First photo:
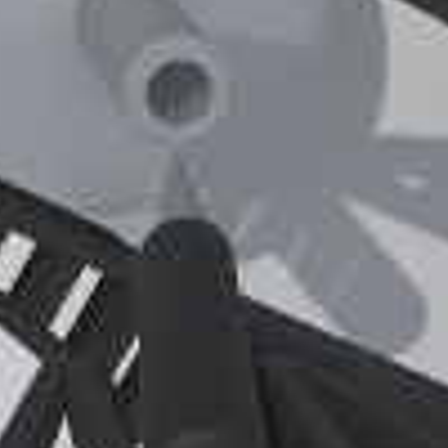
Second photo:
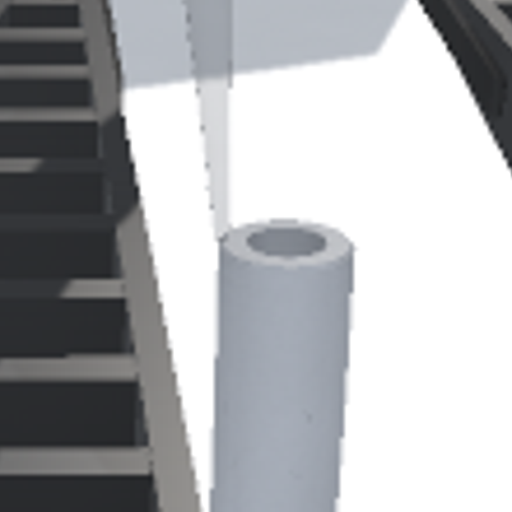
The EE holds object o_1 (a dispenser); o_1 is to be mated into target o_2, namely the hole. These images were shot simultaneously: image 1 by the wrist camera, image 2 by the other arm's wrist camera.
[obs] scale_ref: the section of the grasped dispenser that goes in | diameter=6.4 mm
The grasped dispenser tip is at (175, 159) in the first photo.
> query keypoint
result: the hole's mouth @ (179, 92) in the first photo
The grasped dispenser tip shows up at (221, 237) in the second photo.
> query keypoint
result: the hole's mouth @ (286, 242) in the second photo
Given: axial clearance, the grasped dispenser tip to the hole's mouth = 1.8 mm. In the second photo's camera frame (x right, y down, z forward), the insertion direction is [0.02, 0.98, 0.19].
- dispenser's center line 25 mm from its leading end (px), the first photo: (181, 222)
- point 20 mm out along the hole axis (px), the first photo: (216, 141)
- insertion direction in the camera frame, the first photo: [-0.02, -0.37, 0.93]
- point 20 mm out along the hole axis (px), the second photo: (293, 19)
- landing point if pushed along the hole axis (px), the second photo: (221, 257)
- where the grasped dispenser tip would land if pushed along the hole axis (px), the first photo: (172, 155)
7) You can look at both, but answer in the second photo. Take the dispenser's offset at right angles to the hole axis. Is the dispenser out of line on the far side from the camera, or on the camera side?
On the camera side, 3.9 mm.
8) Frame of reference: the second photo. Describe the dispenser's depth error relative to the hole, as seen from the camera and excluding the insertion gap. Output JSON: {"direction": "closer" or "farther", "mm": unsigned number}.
{"direction": "closer", "mm": 3.9}
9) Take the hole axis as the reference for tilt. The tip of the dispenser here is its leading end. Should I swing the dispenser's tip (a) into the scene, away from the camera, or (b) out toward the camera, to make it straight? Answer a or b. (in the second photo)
a
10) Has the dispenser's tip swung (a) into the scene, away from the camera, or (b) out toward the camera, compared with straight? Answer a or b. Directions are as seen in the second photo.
b
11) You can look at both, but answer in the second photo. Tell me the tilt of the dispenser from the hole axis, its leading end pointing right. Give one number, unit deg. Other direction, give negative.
4.2
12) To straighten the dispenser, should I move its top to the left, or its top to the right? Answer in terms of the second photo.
Top to the right
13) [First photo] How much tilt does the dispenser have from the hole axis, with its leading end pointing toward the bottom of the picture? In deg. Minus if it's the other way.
1.6
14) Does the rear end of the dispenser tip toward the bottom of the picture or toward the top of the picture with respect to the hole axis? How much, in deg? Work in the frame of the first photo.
1.6° up
